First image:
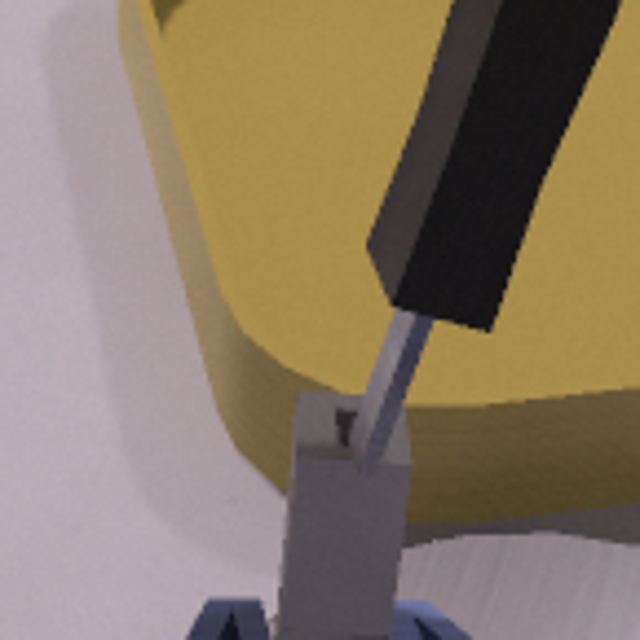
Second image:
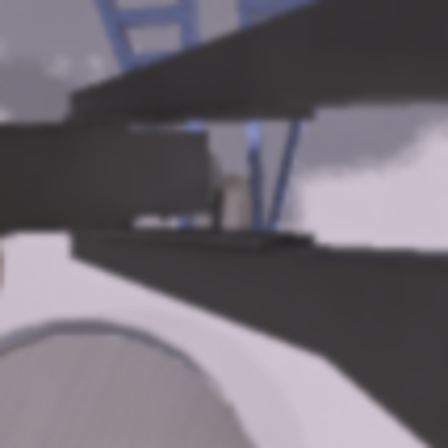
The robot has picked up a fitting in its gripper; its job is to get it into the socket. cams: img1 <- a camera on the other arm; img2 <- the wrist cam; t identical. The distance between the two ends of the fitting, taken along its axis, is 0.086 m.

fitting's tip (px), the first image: [360, 458]
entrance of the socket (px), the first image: [351, 426]
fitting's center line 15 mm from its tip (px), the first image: [449, 220]
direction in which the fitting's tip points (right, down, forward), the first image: [-0.24, 0.85, 0.46]
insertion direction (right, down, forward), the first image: [-0.01, 0.87, 0.49]
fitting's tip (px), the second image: [217, 171]
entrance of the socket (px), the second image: [217, 209]
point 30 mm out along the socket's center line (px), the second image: [192, 211]
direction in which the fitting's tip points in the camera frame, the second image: [0.50, -0.01, 0.87]
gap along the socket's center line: 0.4 mm
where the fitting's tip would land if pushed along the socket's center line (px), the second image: [218, 171]
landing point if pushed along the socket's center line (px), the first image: [360, 463]

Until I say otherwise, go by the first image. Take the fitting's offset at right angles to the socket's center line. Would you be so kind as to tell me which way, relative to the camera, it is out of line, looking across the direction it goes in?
Toward the camera

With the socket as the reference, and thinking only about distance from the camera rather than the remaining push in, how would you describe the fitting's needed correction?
Further from the camera

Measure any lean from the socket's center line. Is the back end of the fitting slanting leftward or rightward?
It slants rightward.

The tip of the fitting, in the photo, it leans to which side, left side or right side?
left

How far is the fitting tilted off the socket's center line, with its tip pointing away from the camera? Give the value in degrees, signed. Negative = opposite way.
-4

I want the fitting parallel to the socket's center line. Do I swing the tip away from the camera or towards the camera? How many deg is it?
4 degrees away

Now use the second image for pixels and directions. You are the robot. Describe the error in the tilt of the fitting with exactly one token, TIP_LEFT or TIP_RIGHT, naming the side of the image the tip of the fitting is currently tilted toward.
TIP_RIGHT

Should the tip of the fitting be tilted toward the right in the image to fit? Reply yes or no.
no
